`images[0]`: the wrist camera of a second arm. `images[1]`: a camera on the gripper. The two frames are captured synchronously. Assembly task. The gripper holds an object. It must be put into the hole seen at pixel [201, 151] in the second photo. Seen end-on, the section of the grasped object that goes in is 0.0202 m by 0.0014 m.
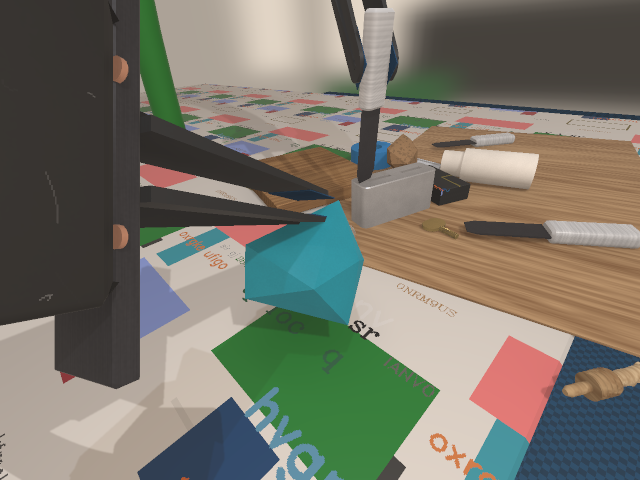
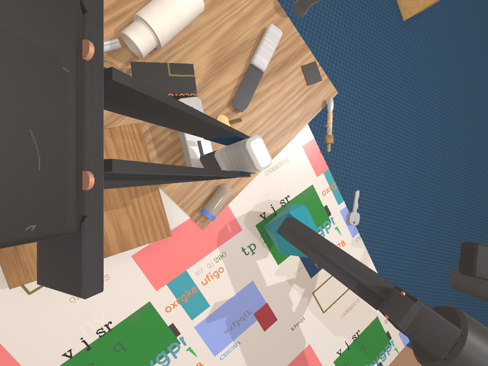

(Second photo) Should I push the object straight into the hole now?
Not yet. Swing the object's rear end 6° left, pivoting on its tip. Roll it 16° clockwise, as seen from its rear end. Shift the object 1.9 mm left and 14.2 mm toward the top of the picture. Then push it straight in.
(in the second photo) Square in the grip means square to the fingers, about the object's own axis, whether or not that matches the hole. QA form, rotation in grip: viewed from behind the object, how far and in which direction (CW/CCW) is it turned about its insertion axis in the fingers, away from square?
30° CCW
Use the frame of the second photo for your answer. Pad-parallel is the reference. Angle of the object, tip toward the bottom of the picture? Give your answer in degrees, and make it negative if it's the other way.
0
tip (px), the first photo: [364, 180]
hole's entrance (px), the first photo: [379, 177]
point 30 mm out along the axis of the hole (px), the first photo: [381, 142]
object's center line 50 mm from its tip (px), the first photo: [370, 120]
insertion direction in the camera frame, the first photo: [0.06, 0.84, 0.54]
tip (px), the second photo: [203, 165]
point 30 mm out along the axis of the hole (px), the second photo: [207, 148]
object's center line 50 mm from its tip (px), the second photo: [220, 161]
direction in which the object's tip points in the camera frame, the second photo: [-0.44, 0.00, 0.90]
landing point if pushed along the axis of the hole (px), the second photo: [203, 165]
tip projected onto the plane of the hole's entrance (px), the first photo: [364, 181]
